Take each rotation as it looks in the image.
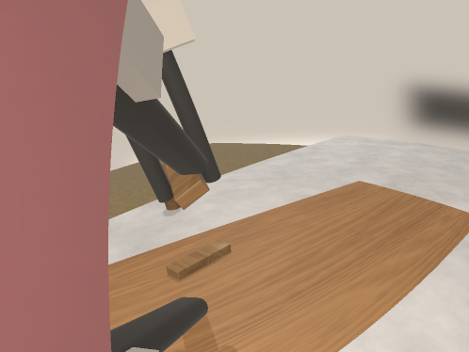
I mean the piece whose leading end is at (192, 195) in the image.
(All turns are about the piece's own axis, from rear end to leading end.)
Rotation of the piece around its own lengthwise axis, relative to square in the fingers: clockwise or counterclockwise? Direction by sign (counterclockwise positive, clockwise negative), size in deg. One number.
17
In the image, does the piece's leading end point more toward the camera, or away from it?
toward
